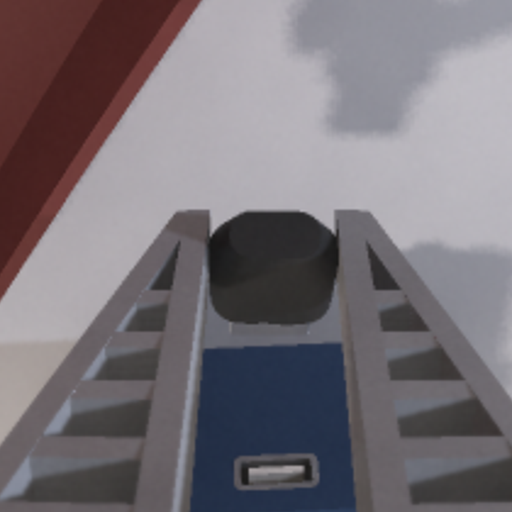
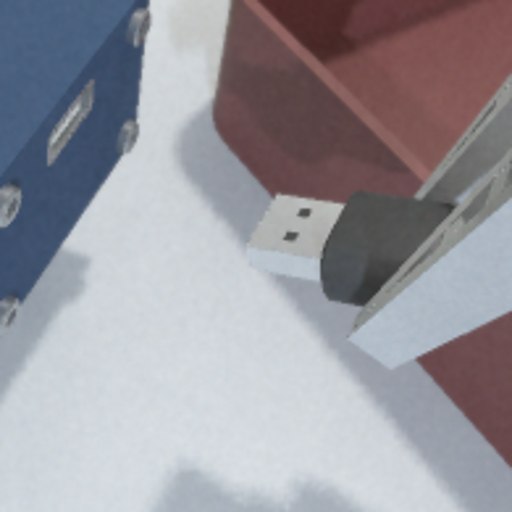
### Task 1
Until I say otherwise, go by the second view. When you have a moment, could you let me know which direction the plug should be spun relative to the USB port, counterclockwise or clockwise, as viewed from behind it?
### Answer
Counterclockwise
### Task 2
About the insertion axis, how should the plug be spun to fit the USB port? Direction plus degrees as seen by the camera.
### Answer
CCW 3°
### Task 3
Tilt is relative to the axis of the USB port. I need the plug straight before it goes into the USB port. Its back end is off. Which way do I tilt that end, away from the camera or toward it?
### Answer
Away from the camera.
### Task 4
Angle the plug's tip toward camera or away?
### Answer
toward
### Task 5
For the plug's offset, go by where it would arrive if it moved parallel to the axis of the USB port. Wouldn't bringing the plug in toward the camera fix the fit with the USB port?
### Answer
Yes
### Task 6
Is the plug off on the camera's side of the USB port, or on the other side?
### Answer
the other side
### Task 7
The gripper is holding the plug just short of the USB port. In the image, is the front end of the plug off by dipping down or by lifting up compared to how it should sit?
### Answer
down
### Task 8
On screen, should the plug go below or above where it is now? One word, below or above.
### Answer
above
